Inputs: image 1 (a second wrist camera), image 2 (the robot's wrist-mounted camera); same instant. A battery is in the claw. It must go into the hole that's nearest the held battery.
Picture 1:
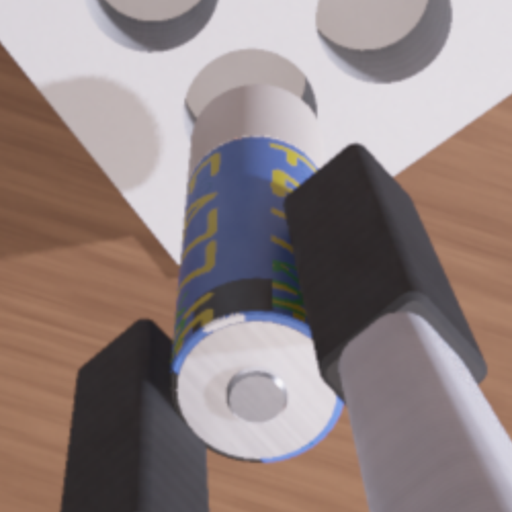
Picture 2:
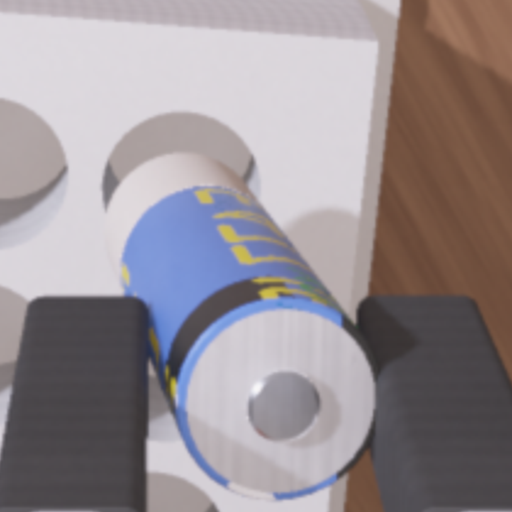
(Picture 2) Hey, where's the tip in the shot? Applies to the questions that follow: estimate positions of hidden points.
(181, 229)

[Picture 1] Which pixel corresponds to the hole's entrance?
(250, 114)

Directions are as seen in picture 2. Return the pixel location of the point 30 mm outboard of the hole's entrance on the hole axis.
(184, 290)

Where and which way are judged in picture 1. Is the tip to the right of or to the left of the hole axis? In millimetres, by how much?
0 mm

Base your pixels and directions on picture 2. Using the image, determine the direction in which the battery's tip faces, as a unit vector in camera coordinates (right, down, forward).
[-0.11, -0.20, 0.97]

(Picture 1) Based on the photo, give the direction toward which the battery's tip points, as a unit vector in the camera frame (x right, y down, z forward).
[0.06, -0.39, 0.92]

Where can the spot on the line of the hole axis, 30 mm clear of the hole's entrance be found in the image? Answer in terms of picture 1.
(264, 192)

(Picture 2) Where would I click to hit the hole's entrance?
(181, 188)

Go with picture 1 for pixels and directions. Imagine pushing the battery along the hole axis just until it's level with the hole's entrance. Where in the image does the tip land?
(250, 113)

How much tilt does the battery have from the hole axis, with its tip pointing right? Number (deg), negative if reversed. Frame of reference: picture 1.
4

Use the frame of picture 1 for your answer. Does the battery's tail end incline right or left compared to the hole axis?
Left

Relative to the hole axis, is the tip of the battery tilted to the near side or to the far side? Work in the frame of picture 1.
Near side

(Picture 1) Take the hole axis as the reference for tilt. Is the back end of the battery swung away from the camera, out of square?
Yes

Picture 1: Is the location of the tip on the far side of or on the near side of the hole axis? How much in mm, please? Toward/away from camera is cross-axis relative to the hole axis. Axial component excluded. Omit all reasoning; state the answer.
0 mm

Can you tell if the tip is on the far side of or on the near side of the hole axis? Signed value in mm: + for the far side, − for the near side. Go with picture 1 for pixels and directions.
0

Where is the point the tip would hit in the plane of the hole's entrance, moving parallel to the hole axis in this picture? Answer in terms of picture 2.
(180, 188)

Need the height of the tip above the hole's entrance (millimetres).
13 mm

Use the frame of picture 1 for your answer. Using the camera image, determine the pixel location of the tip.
(256, 144)

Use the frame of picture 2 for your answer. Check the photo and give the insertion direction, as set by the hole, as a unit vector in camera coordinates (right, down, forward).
[0.01, -0.27, 0.96]

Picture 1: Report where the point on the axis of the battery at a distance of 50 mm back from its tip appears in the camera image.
(256, 391)

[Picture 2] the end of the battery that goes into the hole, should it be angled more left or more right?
right
